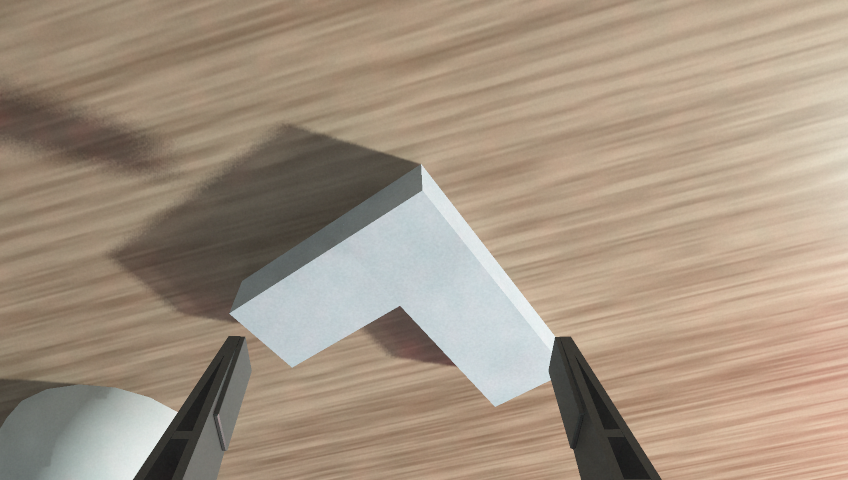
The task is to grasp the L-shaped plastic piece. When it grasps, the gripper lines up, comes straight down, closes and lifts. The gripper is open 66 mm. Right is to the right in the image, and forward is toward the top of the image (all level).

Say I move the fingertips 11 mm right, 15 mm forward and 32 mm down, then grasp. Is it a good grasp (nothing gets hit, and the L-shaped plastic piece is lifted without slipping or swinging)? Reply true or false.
false

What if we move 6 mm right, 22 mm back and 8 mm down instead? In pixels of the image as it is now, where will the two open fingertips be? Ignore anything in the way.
[295, 393] and [558, 393]
